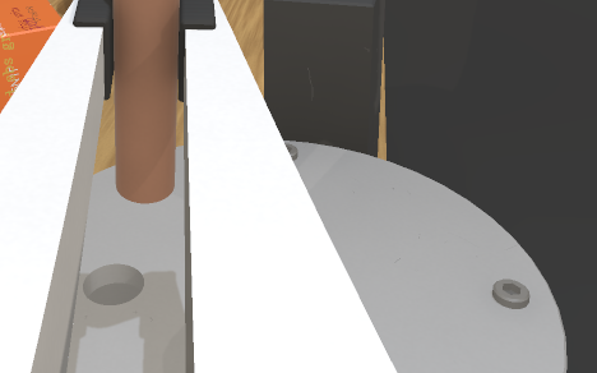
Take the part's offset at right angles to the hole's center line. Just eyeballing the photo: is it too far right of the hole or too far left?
It's too far right.
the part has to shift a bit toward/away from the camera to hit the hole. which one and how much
away, 7 mm
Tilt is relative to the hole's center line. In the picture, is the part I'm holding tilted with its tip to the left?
Yes
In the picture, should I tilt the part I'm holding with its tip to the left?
No
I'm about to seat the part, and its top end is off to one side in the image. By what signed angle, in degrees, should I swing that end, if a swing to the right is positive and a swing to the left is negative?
-3°
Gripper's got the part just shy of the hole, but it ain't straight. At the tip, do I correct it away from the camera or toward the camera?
Toward
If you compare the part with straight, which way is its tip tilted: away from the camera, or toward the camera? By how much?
Away from the camera, 7 degrees
